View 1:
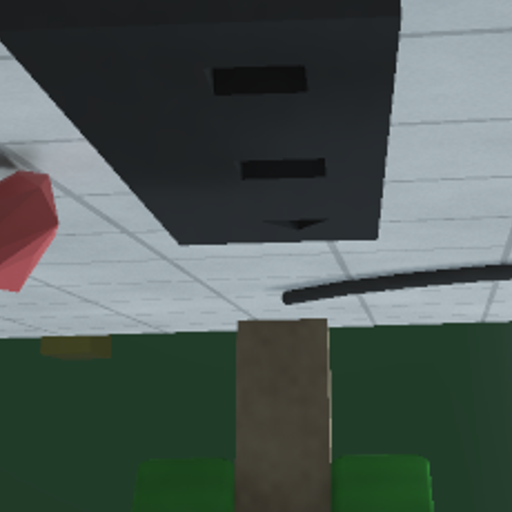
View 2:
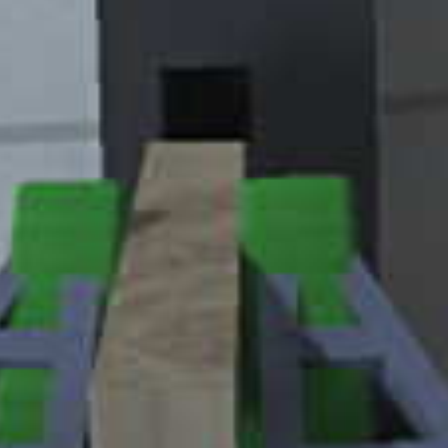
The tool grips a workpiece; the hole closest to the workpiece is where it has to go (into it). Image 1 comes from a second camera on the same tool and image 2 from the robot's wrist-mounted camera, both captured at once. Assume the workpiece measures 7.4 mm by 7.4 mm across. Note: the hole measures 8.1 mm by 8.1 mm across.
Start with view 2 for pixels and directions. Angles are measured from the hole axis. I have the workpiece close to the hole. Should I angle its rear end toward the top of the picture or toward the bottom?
Top
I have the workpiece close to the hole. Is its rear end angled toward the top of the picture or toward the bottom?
Bottom
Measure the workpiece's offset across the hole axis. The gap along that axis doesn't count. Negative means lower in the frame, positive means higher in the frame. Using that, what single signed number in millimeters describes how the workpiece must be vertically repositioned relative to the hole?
+3.5 mm
